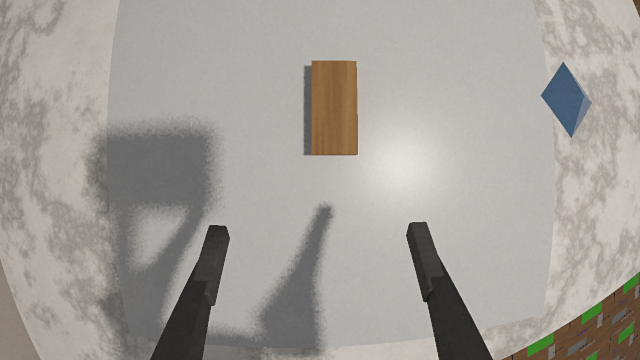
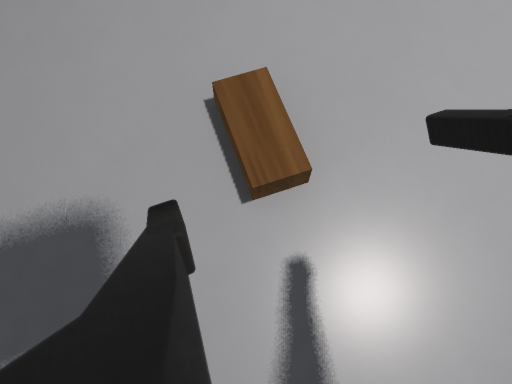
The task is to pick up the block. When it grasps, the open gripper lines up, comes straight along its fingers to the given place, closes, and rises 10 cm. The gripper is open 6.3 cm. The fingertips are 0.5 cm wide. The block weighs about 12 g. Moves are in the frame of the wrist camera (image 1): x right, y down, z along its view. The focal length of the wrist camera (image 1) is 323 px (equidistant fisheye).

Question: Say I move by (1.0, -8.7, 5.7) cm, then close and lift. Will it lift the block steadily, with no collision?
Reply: No.
